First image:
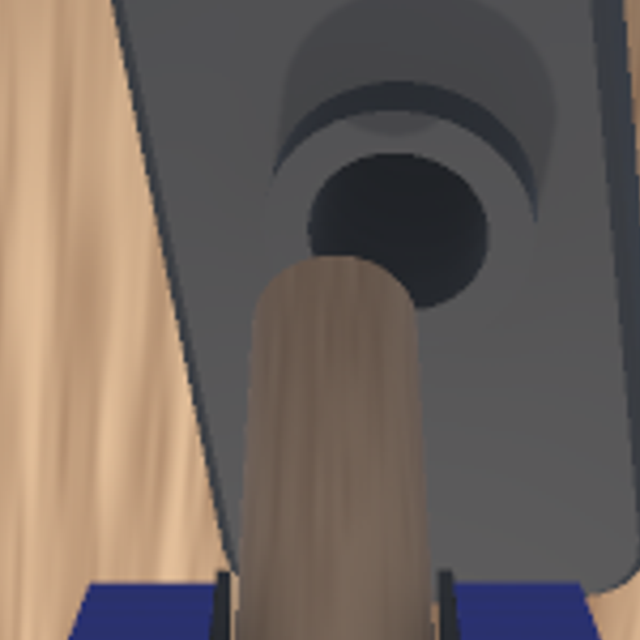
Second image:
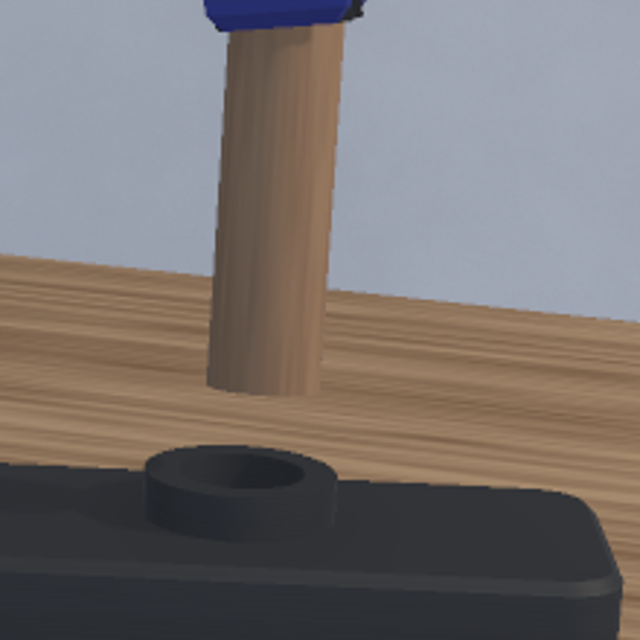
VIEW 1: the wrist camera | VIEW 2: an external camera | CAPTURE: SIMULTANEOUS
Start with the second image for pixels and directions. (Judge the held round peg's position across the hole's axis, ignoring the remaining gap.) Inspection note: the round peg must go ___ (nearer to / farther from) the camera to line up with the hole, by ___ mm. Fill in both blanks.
Farther from, 3.3 mm
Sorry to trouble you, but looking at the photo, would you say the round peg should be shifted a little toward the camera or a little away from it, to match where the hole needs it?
away
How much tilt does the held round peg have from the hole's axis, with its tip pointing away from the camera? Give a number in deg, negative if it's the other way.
-6
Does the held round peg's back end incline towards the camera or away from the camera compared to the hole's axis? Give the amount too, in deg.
6° away
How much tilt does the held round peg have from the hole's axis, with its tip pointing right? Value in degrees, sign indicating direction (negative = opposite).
0
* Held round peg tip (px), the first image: (334, 326)
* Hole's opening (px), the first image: (398, 233)
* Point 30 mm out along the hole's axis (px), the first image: (349, 510)
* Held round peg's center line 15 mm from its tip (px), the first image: (334, 467)
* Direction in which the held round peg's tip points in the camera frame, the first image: [0.00, -0.52, 0.85]
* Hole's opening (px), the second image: (241, 470)
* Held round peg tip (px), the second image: (263, 388)
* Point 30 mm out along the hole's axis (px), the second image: (260, 143)
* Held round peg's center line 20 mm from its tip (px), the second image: (277, 163)
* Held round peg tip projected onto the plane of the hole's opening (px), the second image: (257, 481)
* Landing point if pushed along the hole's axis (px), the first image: (349, 256)
